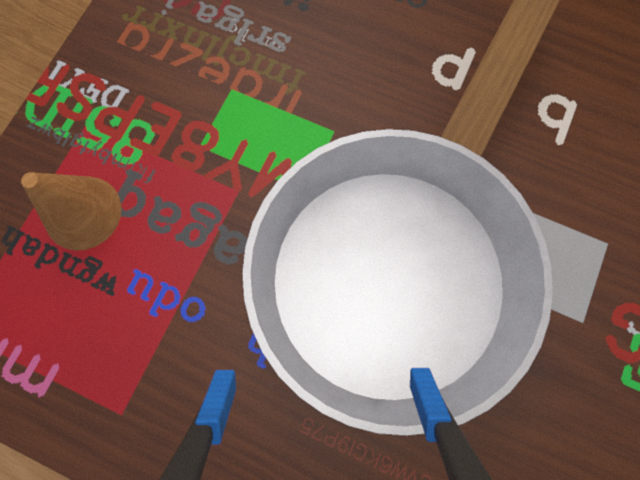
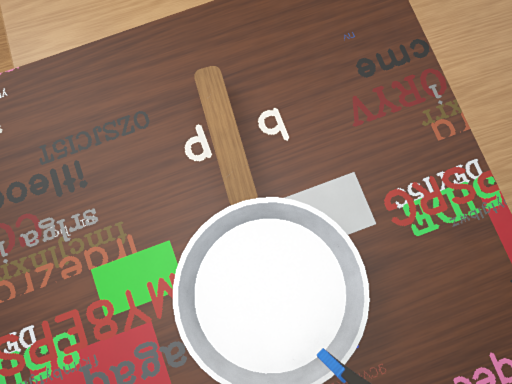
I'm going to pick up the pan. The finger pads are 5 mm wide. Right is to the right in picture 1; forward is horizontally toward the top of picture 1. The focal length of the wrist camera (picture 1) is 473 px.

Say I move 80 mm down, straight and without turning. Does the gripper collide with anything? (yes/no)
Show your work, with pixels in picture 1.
Path of the gripper's tip: [322, 378] to [322, 372]
Height above the table: 96 mm to 16 mm
Nothing is in the way.
Answer: no
